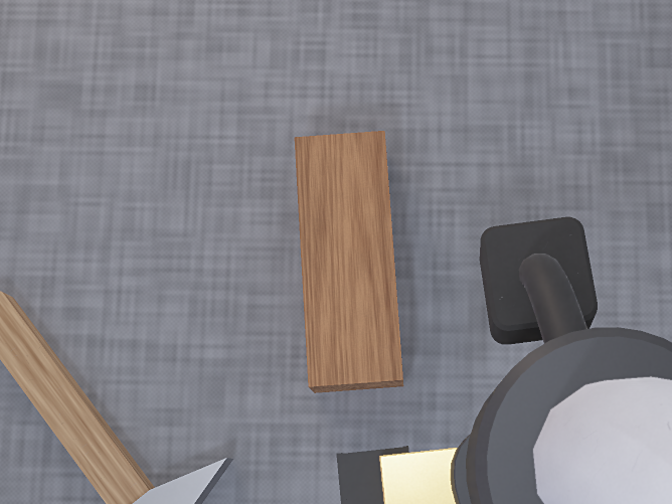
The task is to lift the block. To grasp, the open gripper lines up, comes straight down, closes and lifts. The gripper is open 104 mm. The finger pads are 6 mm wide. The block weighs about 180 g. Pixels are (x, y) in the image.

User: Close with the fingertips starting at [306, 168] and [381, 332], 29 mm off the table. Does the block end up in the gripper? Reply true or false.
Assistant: false
